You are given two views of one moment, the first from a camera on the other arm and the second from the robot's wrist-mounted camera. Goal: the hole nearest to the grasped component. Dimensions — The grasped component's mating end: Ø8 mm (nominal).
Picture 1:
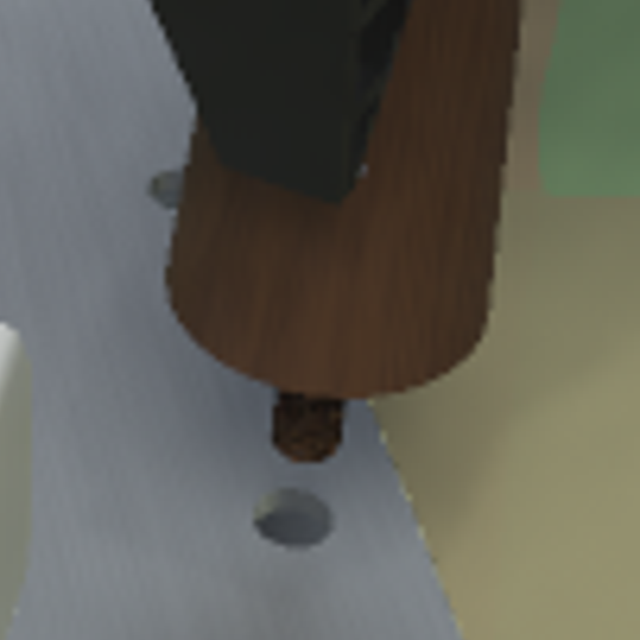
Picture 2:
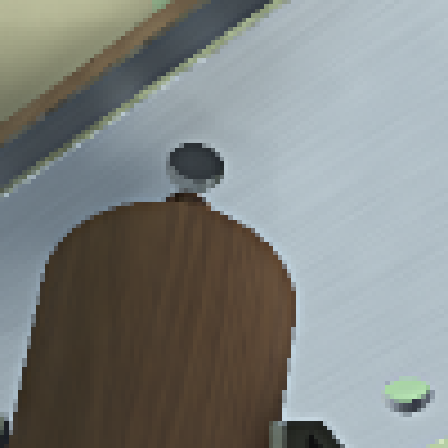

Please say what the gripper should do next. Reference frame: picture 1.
It's lined up and straight, so guide it straight in.
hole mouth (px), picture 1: (293, 517)
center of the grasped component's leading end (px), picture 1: (305, 440)
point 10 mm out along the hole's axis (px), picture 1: (303, 454)
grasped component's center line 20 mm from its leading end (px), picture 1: (325, 302)
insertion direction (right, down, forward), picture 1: [-0.13, 0.79, 0.59]
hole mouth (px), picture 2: (195, 168)
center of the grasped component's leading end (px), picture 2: (186, 211)
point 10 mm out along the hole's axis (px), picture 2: (188, 203)
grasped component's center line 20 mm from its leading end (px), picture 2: (171, 295)
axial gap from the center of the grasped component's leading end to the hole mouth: 11.9 mm
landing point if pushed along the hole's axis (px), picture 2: (194, 168)
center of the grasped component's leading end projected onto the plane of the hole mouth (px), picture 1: (293, 516)
